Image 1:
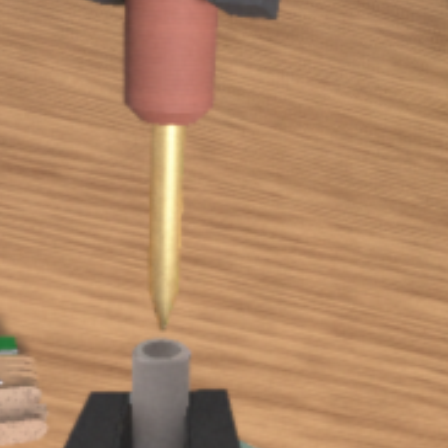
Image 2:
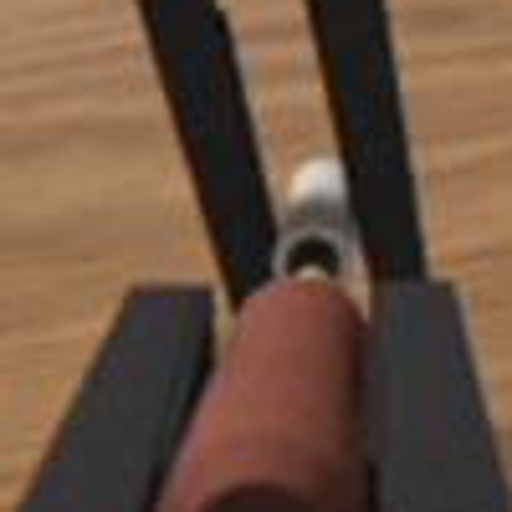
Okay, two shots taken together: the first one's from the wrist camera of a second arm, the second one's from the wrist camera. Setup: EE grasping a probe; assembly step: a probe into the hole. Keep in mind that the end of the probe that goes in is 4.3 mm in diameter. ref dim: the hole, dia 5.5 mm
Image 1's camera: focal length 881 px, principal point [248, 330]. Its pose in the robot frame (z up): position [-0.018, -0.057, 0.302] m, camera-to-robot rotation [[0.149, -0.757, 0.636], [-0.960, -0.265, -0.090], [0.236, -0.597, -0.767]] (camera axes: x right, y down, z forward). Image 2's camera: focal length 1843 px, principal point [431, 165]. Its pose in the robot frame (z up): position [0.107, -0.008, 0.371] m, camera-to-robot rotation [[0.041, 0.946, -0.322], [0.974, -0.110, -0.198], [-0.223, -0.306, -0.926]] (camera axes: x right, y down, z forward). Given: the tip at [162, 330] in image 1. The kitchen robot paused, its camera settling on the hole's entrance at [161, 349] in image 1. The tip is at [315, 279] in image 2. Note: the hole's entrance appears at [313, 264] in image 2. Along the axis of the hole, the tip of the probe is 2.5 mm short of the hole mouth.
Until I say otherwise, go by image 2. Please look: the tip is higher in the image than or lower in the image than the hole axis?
lower

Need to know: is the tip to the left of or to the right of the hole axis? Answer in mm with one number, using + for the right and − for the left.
0

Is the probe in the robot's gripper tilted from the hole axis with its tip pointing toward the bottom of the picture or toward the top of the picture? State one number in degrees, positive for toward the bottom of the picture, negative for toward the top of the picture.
0.9

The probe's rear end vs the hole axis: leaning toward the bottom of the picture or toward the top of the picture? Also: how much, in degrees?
0.9 degrees up

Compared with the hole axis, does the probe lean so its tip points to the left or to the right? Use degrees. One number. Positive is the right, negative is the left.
0.6
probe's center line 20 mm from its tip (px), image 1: [166, 193]
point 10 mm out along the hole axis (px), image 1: [163, 283]
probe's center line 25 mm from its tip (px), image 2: [304, 328]
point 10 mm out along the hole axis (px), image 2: [310, 282]
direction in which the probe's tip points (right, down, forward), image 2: [-0.03, -0.10, 0.99]
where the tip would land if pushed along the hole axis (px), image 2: [315, 274]
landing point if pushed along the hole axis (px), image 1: [161, 346]
